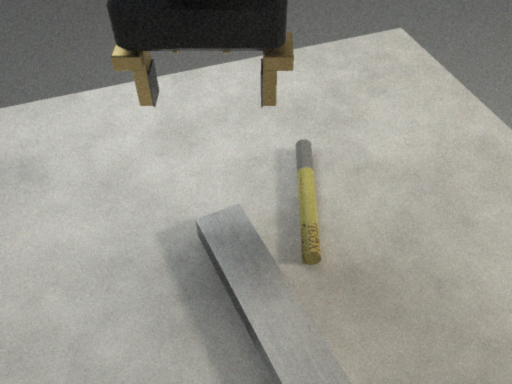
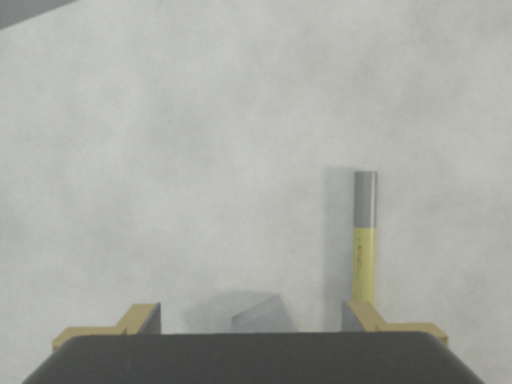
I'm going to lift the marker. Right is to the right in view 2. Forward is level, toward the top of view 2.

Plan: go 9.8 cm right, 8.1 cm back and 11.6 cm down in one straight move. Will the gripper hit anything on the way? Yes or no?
Yes
